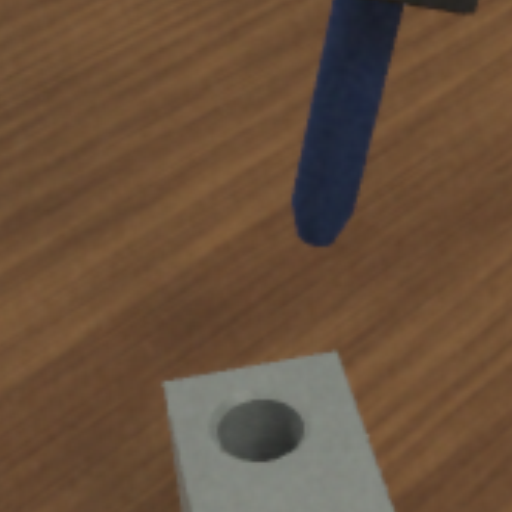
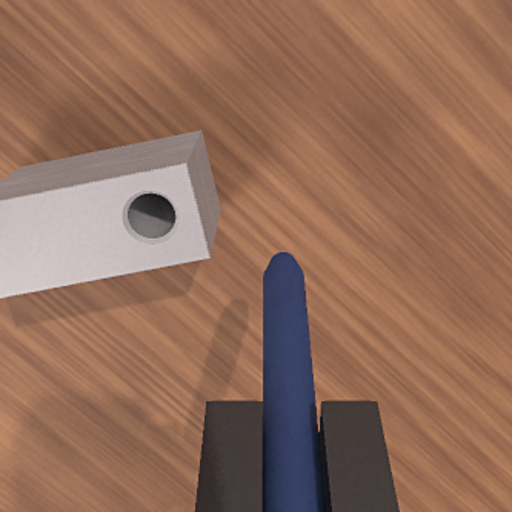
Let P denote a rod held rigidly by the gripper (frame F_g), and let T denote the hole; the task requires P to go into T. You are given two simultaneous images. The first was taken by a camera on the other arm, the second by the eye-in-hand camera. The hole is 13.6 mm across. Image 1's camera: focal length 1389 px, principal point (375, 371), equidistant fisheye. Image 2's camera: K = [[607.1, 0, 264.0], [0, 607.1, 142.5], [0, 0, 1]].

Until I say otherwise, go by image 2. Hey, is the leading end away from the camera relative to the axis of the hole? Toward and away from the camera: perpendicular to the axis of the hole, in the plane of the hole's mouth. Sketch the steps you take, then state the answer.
Image 2: leading end at (283, 262), hole at (150, 217)
Image 1: leading end at (316, 234), hole at (260, 424)
Let g be the gap along the axis, d the offset away from image 2's camera, and s the offset to the right in image 2
s ≈ 38.0 mm
In image 2 it looks -4.4 mm out along the axis: 0.41 g + 0.88 d - 0.25 s = -4.4
In image 1 it looks 31.3 mm out along the axis: 0.7 g - 0.19 d + 0.68 s = 31.3
Solving: g = 8.3 mm, d = 1.9 mm
So: yes

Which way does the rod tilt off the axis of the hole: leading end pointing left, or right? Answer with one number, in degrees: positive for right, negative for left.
-3

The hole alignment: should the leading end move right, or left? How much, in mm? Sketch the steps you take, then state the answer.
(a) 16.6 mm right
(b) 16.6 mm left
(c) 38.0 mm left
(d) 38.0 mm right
Leading end at (283, 262), hole at (150, 217)
Gap along the axis ≈ 8.0 mm
Pushed straight in, it lands at (282, 249)
Its miss has a component of 135.3 px right
Scale that way ≈ 3.56 px/mm
Offset = 135.3 / 3.56 = 38.0 mm
So: c

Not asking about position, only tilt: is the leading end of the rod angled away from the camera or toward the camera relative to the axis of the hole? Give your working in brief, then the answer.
Leading end at (283, 262)
50 mm back along its center line: (290, 419)
If it were straight, that would be at (289, 378)
The difference has a component of 43.8 px away from the camera
At about 4.49 px/mm, that's 43.8 / 4.49 = 9.8 mm
Its rear end leans asin(9.8 / 50) = 11° that way, so its leading end points toward the camera
So: toward
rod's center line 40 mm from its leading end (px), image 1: (362, 30)
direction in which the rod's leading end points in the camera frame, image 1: [-0.20, 0.72, 0.66]
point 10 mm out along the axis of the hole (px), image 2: (143, 231)
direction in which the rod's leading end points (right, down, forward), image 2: [0.00, -0.44, 0.90]
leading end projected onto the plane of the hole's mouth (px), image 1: (317, 271)

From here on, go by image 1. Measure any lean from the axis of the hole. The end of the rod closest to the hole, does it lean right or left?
It leans left.

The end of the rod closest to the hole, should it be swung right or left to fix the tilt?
It should be swung right.
